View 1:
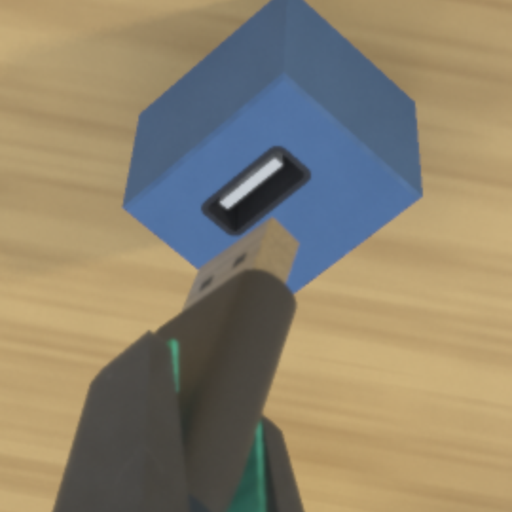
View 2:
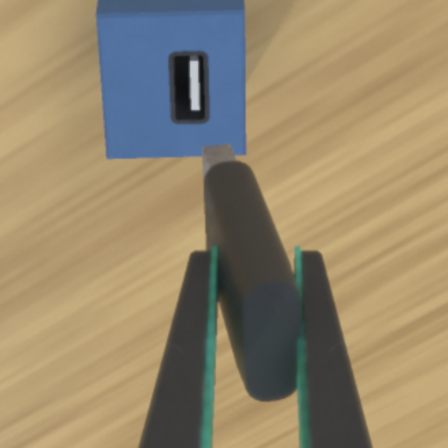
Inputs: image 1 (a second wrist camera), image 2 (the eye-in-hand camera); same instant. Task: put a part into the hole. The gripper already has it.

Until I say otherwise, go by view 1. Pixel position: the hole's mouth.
(255, 191)
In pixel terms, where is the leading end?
(249, 255)
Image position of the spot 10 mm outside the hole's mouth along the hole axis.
(252, 239)
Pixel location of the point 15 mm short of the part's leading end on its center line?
(217, 338)
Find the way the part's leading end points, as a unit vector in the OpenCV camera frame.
[0.25, -0.51, 0.83]
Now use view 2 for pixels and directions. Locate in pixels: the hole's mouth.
(189, 88)
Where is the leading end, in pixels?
(217, 179)
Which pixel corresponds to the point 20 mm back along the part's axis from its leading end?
(238, 242)
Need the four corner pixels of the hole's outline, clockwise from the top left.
(172, 55), (203, 54), (205, 119), (175, 120)
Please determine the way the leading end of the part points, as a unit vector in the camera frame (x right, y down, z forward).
[-0.18, -0.36, 0.91]
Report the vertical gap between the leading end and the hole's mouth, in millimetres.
21
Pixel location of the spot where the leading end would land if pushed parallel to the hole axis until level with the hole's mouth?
(214, 109)
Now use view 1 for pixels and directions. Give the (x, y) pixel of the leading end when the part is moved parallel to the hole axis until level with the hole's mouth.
(256, 151)
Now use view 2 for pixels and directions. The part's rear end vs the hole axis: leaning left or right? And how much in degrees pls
7 degrees right
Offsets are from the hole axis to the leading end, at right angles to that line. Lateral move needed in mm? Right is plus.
-4 mm
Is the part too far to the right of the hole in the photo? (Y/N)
Y
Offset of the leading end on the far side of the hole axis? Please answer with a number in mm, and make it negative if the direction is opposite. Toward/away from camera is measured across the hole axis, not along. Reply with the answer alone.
4
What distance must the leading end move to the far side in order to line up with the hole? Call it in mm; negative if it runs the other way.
-4
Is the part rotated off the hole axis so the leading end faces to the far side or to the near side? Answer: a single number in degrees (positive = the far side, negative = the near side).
7
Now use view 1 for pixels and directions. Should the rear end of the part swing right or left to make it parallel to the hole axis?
right
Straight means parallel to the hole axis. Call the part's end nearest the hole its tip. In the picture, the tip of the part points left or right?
right
